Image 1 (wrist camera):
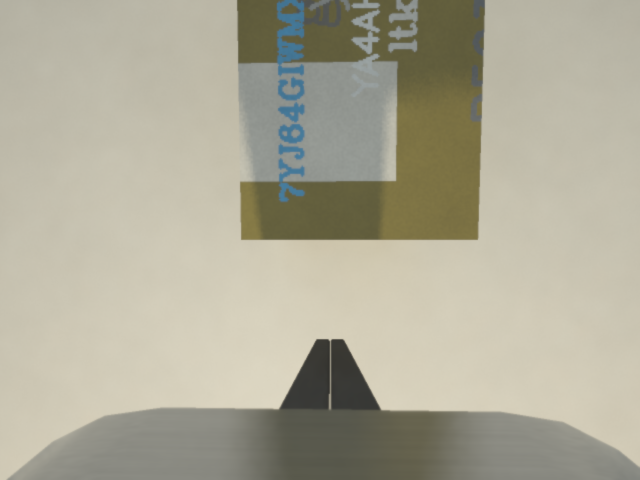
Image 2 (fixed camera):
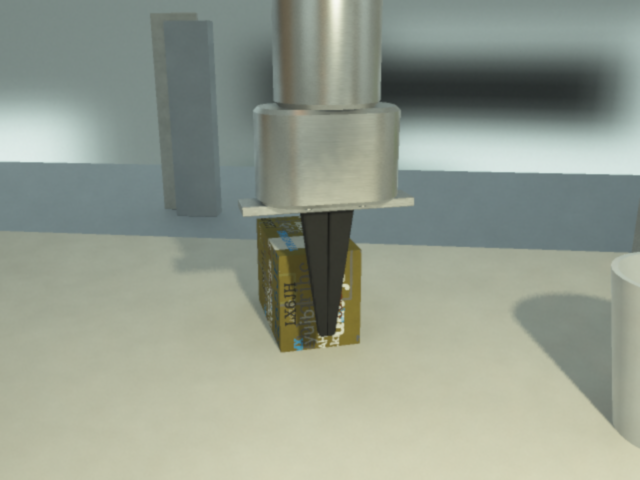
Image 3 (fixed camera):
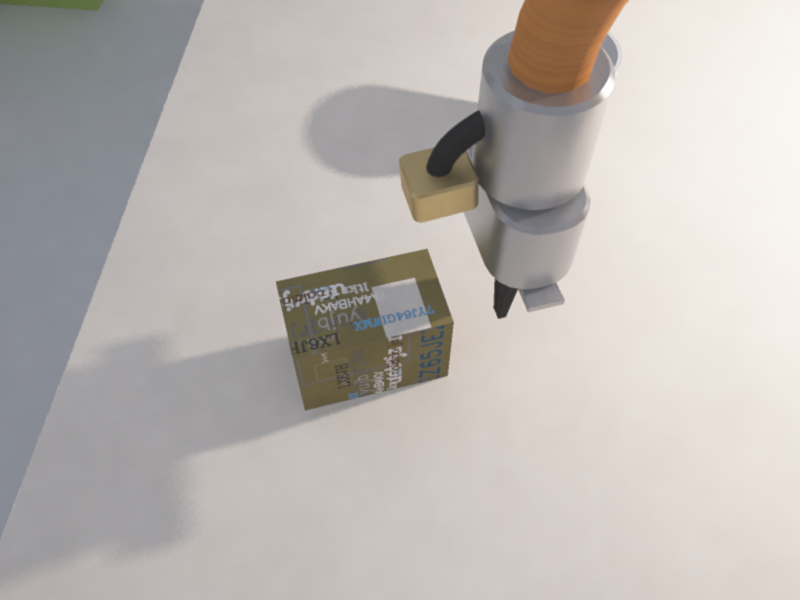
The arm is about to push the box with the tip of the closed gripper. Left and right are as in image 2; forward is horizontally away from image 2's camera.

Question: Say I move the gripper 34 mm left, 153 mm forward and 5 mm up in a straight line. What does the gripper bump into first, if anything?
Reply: The box
